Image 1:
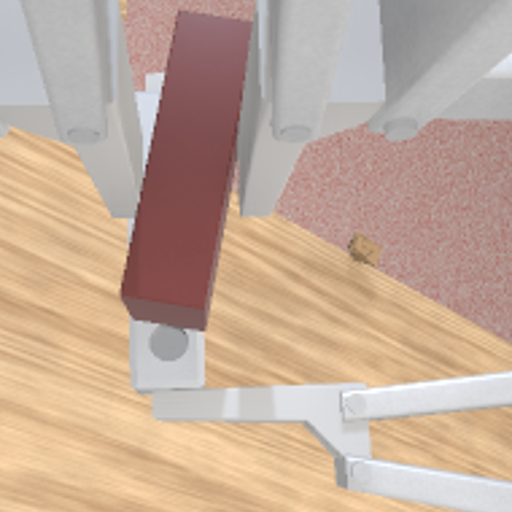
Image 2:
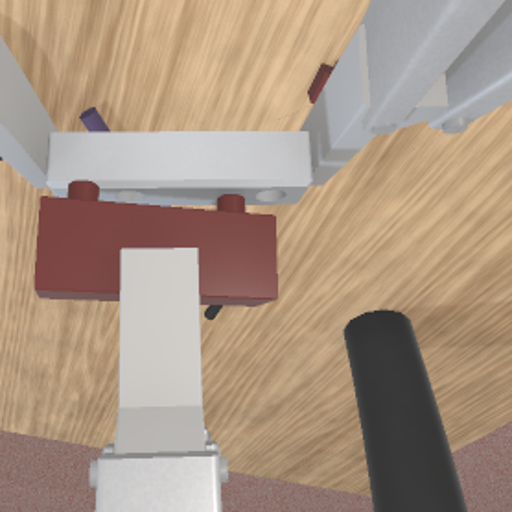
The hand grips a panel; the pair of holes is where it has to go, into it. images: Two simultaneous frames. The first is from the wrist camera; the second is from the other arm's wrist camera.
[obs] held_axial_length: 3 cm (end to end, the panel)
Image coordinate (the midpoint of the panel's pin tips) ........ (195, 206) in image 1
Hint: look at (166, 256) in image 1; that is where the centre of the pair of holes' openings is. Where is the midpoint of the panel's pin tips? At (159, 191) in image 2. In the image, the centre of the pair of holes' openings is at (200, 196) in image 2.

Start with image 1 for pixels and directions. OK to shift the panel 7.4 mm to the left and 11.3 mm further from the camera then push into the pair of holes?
No. That move goes the wrong way. Roll the panel 12° anticlockwise, as seen from its rear end. Shift the panel 7.4 mm to the left and 11.3 mm nearer to the camera. Then guide it straight in.
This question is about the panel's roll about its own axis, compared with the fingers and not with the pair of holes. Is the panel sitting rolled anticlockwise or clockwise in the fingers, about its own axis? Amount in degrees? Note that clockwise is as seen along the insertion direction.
Clockwise, 11°
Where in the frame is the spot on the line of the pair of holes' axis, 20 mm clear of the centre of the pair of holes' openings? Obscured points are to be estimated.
(162, 230)
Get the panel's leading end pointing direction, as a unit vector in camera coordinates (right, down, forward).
[0.00, 0.20, 0.98]
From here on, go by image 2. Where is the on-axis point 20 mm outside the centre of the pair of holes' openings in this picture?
(202, 263)
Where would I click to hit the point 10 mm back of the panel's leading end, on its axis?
(159, 226)
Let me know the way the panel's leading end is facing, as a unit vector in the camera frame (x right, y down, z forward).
[0.01, -0.98, 0.19]
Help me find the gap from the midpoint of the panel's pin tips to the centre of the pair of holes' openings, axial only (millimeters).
1.2 mm
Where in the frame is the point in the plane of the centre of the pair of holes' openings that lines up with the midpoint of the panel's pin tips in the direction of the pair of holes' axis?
(159, 187)
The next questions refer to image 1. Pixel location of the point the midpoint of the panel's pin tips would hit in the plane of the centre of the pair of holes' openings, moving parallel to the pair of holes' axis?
(195, 208)
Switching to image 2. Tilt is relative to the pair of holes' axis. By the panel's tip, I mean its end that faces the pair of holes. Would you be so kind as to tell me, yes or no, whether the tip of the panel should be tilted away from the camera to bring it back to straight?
Yes
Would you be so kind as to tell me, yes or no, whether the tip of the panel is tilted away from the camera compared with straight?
No
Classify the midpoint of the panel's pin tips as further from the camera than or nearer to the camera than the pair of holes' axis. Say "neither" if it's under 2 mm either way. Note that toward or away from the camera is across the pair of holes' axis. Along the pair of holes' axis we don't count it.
Nearer
